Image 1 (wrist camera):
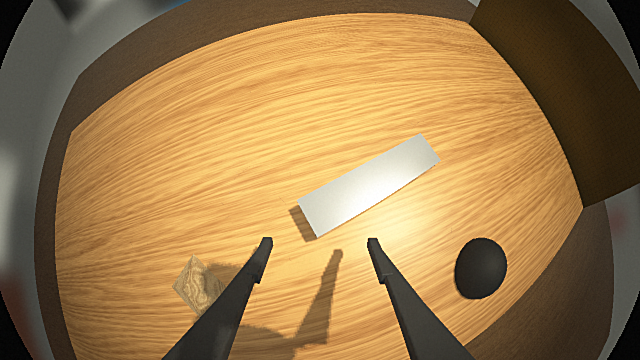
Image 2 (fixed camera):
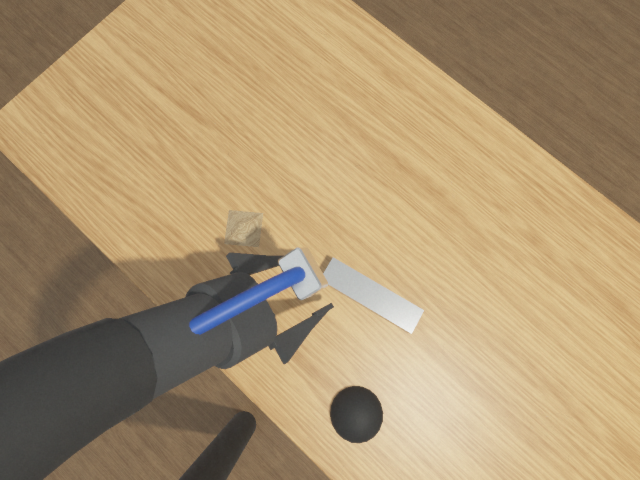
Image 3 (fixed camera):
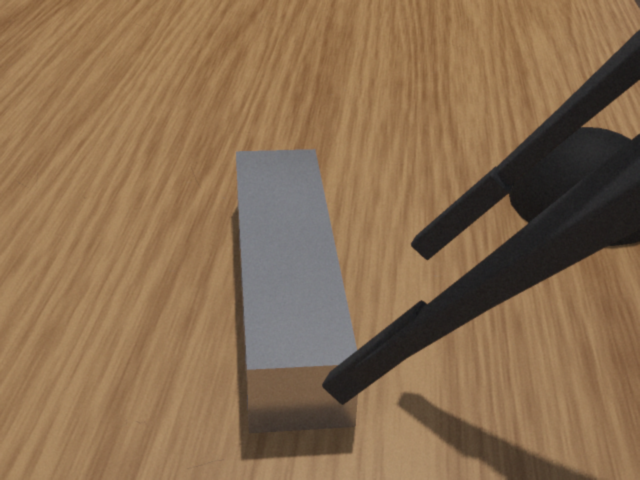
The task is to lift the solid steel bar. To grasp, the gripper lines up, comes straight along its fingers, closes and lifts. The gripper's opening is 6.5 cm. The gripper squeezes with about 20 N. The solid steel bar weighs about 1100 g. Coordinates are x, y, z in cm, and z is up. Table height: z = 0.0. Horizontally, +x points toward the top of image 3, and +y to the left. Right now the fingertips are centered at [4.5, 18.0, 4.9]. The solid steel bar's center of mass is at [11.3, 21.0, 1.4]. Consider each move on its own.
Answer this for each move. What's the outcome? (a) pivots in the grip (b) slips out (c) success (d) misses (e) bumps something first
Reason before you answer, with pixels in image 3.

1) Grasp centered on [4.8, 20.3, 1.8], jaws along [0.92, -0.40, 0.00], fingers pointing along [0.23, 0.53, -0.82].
Open fingertips: [258, 450] and [343, 320]
Their height above the table: 1.8 cm
Way in: a finger hits the solid steel bar at [345, 305].
Answer: e

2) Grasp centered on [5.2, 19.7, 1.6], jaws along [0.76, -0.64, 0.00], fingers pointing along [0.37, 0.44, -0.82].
Open fingertips: [254, 434] and [383, 329]
Their height above the table: 1.6 cm
Way in: clear.
The fingers overlap it by 1.6 cm from their tips.
They meet a corner or a slope.
That's too steep for friction to hold.
Answer: b

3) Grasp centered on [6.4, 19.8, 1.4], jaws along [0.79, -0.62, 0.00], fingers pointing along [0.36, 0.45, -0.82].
Open fingertips: [255, 409] and [375, 309]
Their height above the table: 1.4 cm
Way in: clear.
The fingers overlap it by 1.9 cm from their tips.
They meet a corner or a slope.
That's too steep for friction to hold.
Answer: b

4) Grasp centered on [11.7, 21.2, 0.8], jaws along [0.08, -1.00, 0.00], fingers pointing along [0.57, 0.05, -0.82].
Open fingertips: [199, 276] and [365, 271]
Their height above the table: 0.8 cm
Way in: clear.
The fingers overlap it by 2.6 cm from their tips.
Width at the pads: 3.5 cm
Once gripped, the pads press on it head-on.
Weight: about 1100 g
Center of mass: [287, 269]
The pads can hold that.
Answer: c

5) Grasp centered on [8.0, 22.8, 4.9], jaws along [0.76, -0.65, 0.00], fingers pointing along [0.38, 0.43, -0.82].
Open fingertips: [153, 283] and [296, 201]
Their height above the table: 4.9 cm
Way in: clear.
Between the pads: nothing. They close 2.5 cm short of it.
Answer: d
